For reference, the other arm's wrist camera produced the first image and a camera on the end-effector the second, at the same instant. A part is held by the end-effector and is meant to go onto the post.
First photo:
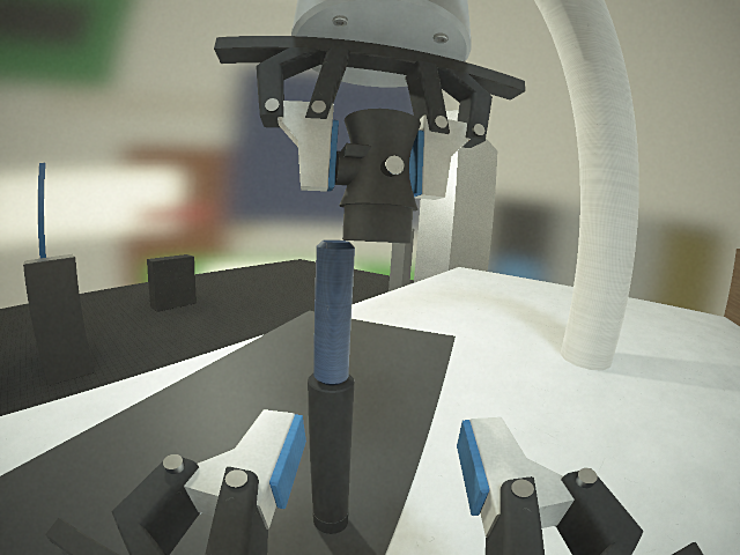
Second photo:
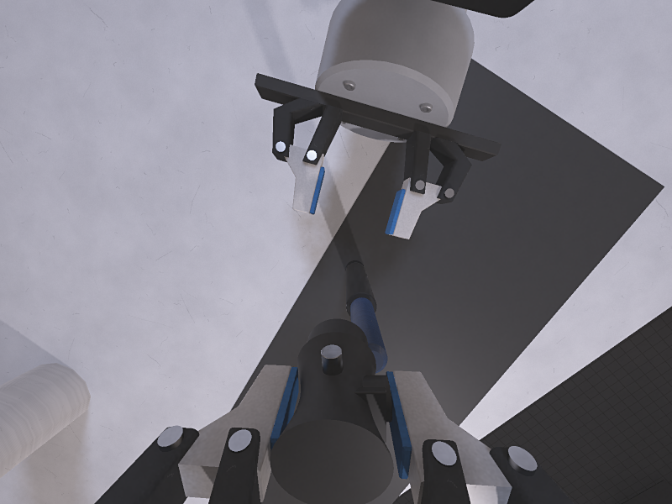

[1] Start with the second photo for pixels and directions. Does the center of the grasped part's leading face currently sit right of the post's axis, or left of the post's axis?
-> left
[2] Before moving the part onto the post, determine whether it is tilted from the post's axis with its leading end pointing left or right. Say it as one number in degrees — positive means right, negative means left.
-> 1
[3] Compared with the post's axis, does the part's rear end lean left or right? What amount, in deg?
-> left, 1 degree
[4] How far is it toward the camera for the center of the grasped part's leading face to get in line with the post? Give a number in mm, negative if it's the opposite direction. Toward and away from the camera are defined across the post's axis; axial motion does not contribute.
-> -8.4
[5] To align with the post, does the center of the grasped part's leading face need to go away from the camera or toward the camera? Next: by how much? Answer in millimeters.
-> away, 8.4 mm
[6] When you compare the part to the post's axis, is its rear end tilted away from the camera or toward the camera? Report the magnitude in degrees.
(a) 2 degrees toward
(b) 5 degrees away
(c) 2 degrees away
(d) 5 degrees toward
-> b
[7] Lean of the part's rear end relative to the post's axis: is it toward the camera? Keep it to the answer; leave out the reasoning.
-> no
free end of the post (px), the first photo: (336, 241)
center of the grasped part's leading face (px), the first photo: (376, 241)
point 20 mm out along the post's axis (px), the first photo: (339, 184)
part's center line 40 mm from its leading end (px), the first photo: (382, 128)
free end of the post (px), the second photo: (370, 361)
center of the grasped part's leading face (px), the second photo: (337, 345)
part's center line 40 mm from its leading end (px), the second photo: (331, 457)
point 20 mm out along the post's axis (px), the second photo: (377, 401)
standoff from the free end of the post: 1.2 mm
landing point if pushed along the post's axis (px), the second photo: (337, 343)
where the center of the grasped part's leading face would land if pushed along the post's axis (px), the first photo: (376, 245)
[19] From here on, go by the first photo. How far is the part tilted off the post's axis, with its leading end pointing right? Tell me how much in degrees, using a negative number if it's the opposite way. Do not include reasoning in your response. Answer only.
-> 1
